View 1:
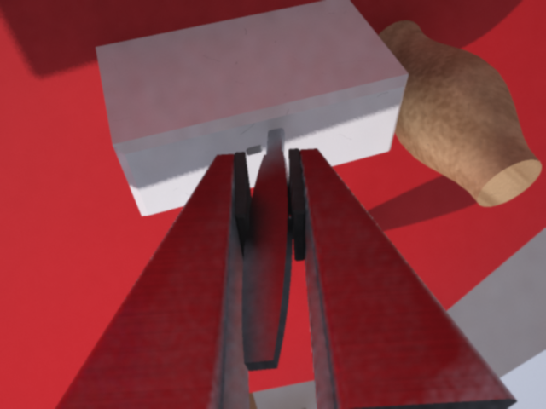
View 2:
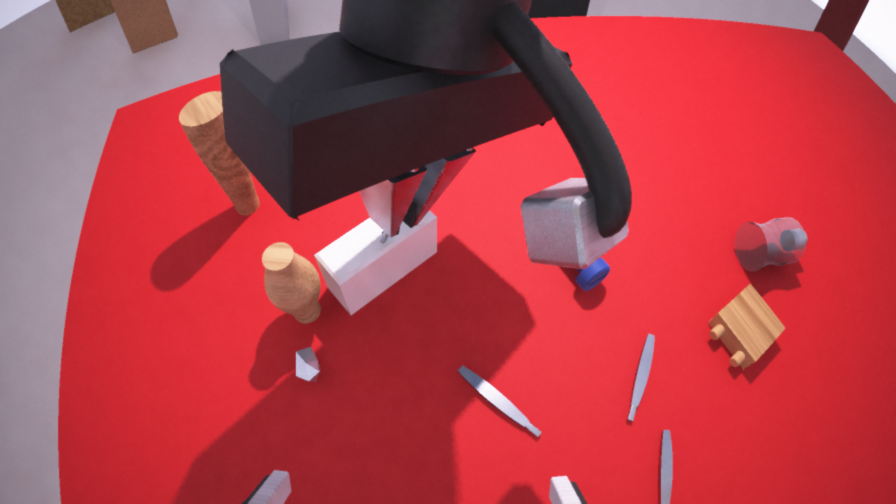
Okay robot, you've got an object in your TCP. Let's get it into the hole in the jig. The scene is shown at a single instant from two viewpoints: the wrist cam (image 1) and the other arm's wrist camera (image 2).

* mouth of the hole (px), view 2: [384, 232]

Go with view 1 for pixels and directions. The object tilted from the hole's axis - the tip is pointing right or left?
right

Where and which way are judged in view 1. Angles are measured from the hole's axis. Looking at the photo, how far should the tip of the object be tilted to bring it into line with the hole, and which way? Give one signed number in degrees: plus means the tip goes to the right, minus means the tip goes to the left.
-17°

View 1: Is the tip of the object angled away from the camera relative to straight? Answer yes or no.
yes

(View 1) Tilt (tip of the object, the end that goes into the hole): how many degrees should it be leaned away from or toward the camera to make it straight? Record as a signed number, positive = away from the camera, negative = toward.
-16°
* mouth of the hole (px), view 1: [254, 150]
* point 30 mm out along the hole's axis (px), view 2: [379, 198]
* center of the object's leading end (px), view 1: [276, 132]
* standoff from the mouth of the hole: 1 mm

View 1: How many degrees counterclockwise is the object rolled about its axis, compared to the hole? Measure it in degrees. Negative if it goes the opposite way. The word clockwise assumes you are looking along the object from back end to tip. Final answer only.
+13
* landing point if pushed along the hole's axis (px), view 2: [383, 242]
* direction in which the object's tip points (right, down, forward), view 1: [0.04, -0.68, 0.74]
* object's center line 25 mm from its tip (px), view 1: [271, 205]
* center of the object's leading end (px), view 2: [382, 241]

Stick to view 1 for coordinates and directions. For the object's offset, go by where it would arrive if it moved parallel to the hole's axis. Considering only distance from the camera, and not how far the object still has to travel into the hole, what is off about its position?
It is too close to the camera
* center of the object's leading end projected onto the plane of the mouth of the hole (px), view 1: [274, 128]

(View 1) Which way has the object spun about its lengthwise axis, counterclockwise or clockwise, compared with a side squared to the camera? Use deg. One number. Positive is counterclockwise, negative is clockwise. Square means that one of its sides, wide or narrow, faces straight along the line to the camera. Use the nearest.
+18
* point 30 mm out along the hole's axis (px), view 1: [297, 251]
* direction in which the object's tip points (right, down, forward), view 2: [-0.39, 0.59, 0.71]

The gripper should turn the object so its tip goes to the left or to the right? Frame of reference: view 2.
So the tip goes to the right.

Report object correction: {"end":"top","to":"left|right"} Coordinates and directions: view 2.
{"end":"top","to":"left"}
